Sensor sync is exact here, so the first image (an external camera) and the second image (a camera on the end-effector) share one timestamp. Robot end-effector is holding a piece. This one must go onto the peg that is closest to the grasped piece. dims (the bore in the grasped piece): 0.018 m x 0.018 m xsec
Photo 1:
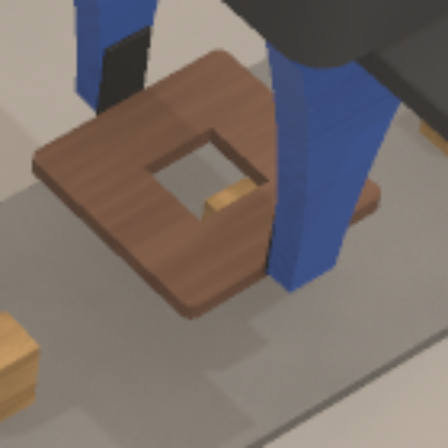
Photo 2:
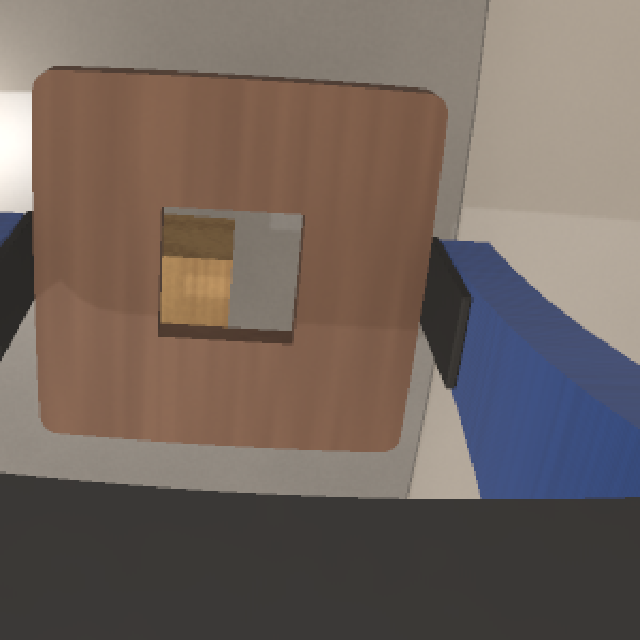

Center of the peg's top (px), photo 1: [243, 204]
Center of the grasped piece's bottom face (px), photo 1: [204, 188]
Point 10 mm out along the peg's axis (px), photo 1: [249, 171]
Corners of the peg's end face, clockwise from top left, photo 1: [204, 200], [246, 176], [282, 209], [240, 233]
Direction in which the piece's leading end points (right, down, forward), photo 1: [0.02, 0.57, 0.82]
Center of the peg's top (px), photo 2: [190, 295]
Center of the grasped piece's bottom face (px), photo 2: [230, 265]
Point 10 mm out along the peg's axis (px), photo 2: [185, 326]
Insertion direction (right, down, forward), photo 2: [0.02, -0.36, 0.93]
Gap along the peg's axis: 4.4 mm
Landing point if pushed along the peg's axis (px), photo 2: [230, 253]
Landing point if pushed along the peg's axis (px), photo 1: [201, 203]
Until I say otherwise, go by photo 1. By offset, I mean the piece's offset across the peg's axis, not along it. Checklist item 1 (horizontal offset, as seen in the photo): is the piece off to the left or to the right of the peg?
Left
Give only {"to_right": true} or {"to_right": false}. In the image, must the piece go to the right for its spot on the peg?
{"to_right": true}
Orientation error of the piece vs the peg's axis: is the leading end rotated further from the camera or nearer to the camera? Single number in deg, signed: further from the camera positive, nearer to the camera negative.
1
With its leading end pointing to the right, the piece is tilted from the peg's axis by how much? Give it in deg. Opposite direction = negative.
1
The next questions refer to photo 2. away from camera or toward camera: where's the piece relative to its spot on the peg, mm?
toward camera, 6.9 mm
